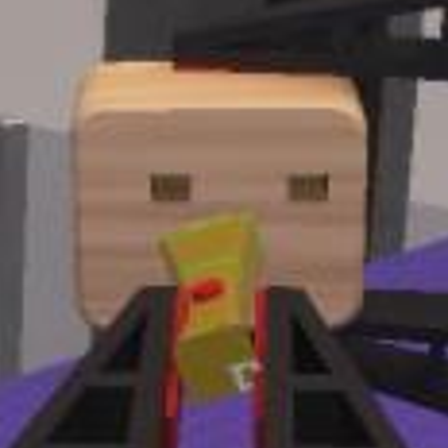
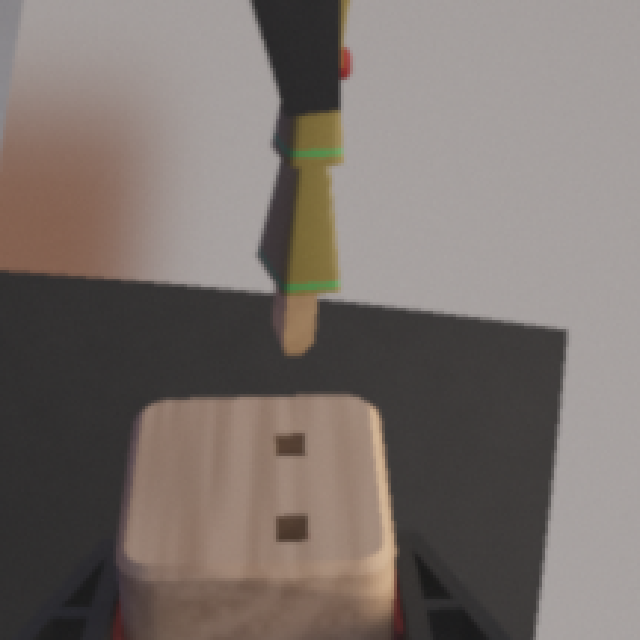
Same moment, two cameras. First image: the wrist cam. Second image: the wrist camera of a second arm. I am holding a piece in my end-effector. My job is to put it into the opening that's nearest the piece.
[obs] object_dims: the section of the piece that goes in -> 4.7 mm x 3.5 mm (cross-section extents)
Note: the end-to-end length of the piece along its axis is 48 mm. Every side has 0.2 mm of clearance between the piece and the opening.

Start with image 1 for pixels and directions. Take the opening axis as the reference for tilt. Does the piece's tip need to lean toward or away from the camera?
It needs to lean toward the camera.
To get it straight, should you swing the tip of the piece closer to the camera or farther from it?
closer
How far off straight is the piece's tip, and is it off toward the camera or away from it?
5°, away from the camera
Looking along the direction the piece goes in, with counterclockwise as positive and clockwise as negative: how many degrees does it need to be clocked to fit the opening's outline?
-16°
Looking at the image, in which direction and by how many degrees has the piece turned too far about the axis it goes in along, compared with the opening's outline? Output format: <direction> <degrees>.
counterclockwise 16
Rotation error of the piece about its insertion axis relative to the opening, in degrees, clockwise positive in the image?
-16
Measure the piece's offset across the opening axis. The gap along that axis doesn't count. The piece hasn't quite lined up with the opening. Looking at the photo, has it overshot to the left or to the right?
It has overshot to the right.
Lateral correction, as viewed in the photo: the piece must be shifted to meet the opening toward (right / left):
Left
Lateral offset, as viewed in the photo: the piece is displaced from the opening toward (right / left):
Right
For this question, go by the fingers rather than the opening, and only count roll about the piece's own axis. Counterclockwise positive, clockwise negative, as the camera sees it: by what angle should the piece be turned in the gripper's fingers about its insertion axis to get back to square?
-17°
